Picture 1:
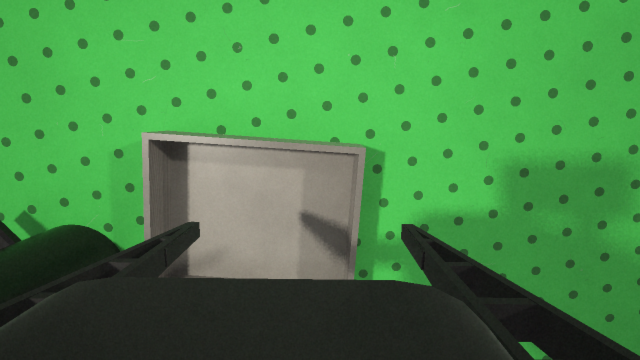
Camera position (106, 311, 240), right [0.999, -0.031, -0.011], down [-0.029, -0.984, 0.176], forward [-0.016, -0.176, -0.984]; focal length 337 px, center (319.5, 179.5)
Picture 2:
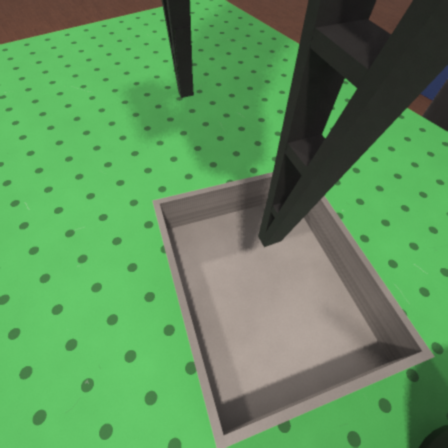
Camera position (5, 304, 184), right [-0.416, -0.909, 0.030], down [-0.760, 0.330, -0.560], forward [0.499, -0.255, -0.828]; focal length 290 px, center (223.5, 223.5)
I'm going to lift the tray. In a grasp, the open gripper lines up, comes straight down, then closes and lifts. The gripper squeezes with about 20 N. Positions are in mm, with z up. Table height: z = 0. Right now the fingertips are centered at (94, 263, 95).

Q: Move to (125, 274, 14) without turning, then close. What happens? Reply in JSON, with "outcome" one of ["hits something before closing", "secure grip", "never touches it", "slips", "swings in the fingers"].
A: {"outcome": "secure grip"}

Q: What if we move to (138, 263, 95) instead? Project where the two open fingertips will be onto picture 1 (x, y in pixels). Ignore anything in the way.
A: (298, 226) and (501, 228)

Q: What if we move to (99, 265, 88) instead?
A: (215, 219) and (408, 221)
